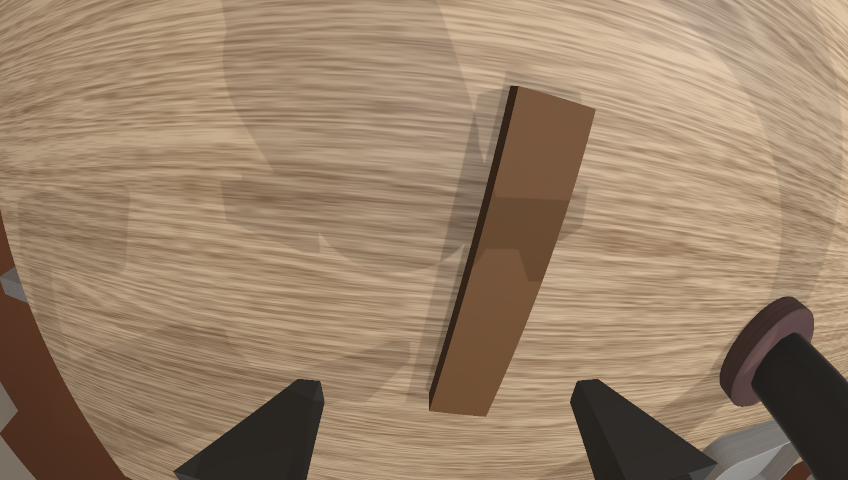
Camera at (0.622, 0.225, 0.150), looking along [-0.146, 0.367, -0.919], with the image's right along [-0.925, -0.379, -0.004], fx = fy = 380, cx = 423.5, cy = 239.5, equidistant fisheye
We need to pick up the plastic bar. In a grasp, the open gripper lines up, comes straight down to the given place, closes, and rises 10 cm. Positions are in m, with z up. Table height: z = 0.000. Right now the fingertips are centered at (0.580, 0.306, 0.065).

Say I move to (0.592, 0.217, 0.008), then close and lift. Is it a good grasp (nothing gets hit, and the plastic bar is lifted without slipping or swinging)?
Yes.
